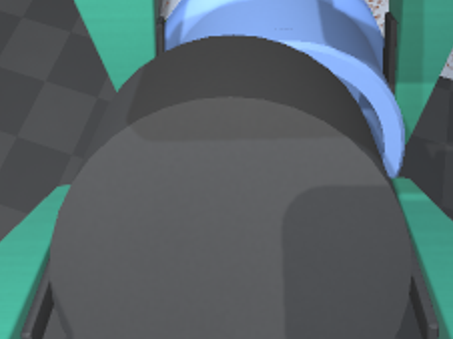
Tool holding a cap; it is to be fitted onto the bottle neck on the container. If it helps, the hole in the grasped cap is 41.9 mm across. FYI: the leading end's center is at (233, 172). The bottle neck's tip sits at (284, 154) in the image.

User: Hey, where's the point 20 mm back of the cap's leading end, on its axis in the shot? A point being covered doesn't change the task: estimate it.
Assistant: (230, 263)

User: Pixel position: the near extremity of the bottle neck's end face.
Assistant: (274, 49)

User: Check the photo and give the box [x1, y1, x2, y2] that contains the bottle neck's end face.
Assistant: [165, 49, 401, 250]

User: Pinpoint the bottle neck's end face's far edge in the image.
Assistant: (292, 249)

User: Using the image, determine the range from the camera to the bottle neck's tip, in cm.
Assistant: 11.4 cm

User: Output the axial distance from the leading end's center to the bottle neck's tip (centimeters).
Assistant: 0.39 cm

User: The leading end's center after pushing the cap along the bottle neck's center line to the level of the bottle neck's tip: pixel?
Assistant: (233, 155)

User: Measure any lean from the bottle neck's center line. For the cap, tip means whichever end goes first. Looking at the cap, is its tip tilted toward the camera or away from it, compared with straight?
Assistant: away

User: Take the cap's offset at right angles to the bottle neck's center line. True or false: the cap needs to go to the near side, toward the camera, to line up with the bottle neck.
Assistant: False

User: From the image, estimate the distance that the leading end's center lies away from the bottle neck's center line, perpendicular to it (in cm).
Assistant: 0.83 cm
